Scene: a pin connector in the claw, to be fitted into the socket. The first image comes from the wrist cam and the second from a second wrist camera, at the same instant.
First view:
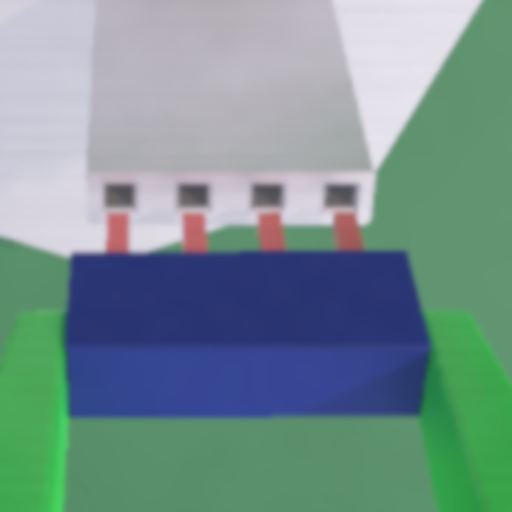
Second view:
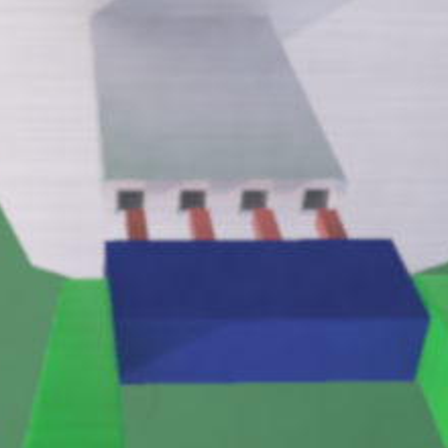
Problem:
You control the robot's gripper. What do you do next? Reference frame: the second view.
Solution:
It's lined up and straight, so guide it straight in.
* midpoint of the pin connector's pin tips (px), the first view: (231, 221)
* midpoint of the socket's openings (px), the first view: (229, 198)
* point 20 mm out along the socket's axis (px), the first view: (240, 322)
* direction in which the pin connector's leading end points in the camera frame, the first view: [0.00, -0.54, 0.84]
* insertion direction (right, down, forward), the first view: [0.00, -0.55, 0.84]
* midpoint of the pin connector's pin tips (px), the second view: (230, 216)
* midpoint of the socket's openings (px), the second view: (225, 202)
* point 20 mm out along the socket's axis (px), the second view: (253, 304)
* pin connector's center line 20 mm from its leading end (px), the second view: (260, 324)
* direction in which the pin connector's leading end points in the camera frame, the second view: [-0.03, -0.52, 0.85]
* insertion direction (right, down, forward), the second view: [-0.04, -0.52, 0.85]
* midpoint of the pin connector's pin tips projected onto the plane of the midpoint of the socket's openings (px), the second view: (225, 200)
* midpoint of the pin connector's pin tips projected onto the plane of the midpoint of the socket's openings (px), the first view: (229, 201)
